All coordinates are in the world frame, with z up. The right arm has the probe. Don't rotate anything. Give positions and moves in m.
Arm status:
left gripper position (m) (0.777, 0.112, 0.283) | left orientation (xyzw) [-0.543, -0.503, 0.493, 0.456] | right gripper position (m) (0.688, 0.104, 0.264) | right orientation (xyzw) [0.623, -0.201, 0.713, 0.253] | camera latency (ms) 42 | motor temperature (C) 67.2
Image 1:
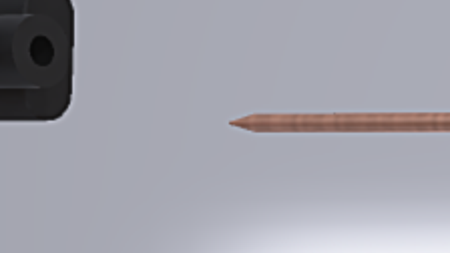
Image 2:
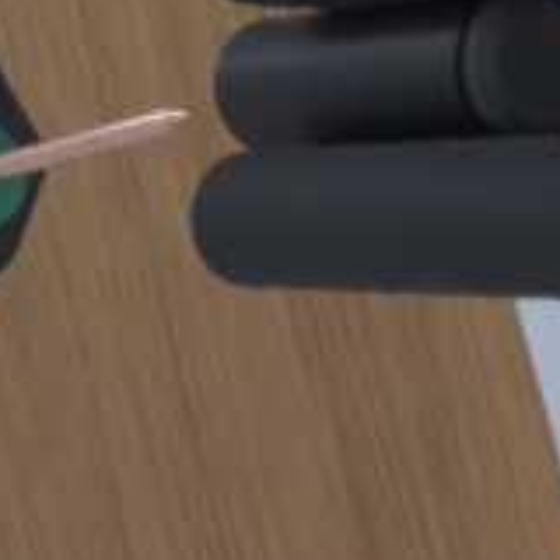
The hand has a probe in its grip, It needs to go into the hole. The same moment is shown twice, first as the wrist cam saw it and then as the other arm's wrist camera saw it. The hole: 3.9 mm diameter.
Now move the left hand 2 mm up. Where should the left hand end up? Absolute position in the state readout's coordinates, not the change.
(0.777, 0.112, 0.285)

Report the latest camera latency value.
42 ms
